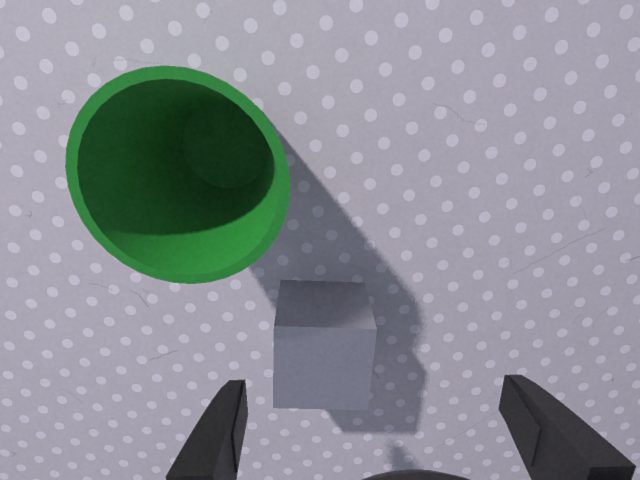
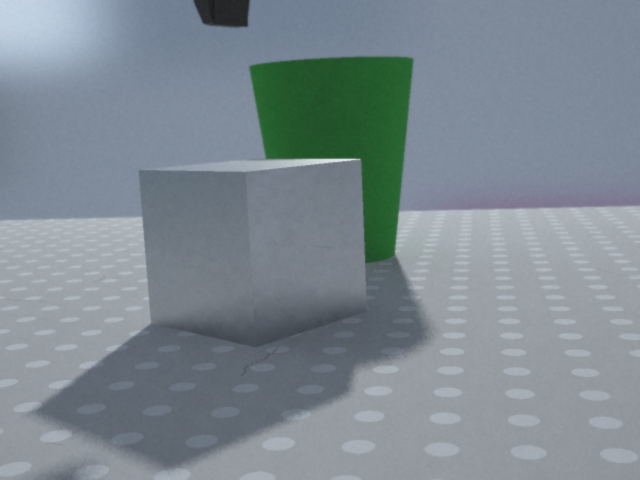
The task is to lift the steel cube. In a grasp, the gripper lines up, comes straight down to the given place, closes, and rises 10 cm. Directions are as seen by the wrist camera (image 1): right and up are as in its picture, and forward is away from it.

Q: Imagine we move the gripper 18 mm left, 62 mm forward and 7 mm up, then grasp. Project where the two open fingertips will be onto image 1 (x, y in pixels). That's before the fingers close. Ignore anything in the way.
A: [231, 336] and [411, 333]

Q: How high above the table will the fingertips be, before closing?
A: 30 mm

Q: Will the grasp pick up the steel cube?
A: Yes

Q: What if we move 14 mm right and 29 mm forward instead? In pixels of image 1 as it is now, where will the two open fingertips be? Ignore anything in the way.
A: [291, 371] and [504, 367]

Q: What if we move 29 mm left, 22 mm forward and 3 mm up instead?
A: [185, 369] and [407, 365]

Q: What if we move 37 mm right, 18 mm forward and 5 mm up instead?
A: [349, 366] and [575, 362]

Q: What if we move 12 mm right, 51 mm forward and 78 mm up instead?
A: [291, 192] and [481, 190]

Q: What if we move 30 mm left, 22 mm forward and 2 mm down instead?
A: [181, 382] and [404, 377]

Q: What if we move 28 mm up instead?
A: [247, 316] and [500, 312]
